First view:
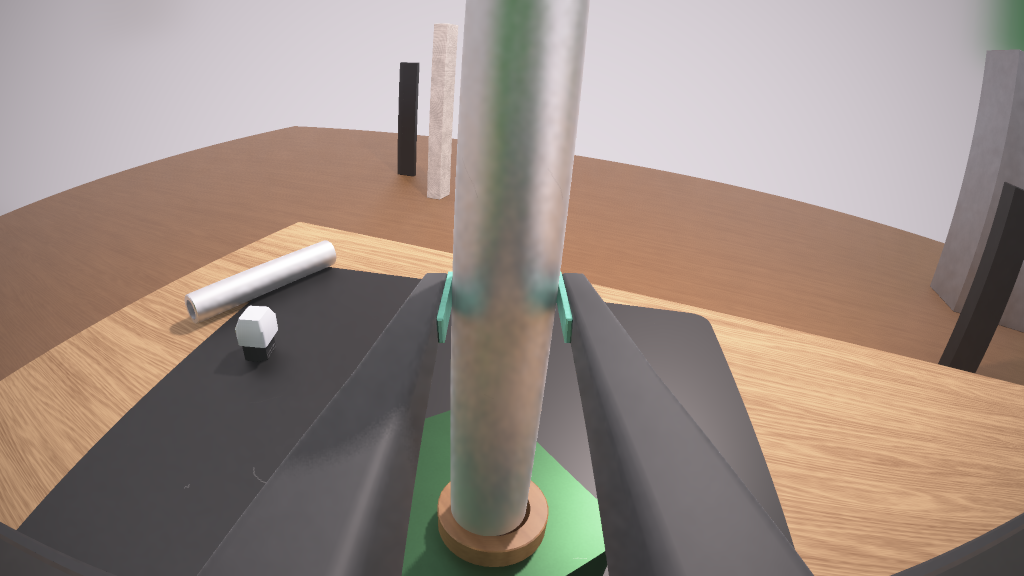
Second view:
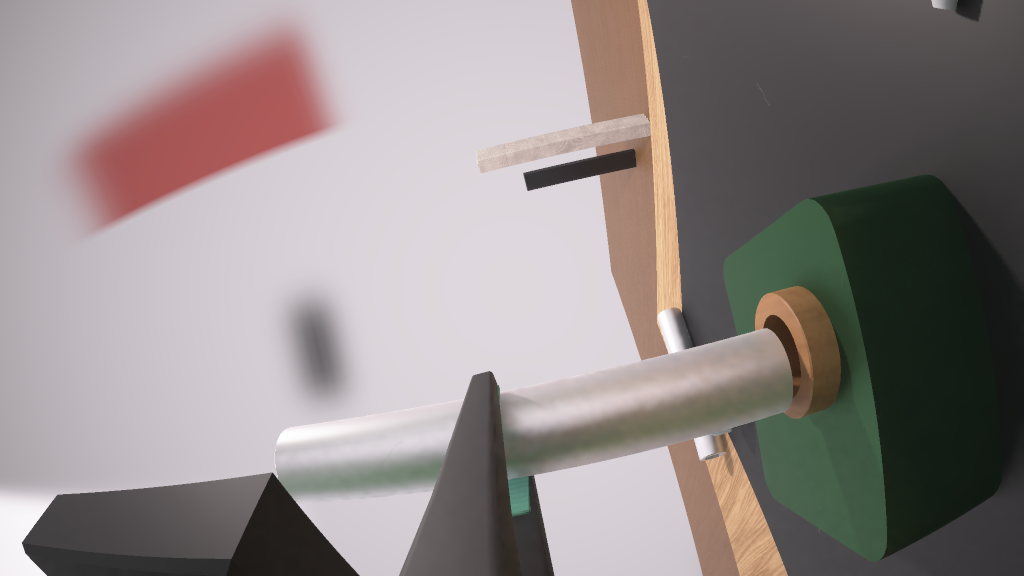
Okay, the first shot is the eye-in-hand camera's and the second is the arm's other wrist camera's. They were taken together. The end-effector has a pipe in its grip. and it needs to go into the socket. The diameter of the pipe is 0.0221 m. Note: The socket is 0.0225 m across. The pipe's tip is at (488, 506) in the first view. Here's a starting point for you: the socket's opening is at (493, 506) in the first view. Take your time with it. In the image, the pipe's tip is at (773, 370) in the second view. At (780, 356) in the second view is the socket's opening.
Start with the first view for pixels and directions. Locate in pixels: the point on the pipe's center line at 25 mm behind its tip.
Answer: (492, 447)
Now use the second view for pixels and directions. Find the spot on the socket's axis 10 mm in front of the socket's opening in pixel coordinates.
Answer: (746, 366)
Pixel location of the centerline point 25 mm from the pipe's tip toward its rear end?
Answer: (684, 395)
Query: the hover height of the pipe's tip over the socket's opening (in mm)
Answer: 3.3
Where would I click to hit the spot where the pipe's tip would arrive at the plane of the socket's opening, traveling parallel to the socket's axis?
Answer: (784, 366)
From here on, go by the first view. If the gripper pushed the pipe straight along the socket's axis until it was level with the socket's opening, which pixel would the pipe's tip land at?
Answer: (488, 512)
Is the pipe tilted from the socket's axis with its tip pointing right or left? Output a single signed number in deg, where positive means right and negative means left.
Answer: 0.0
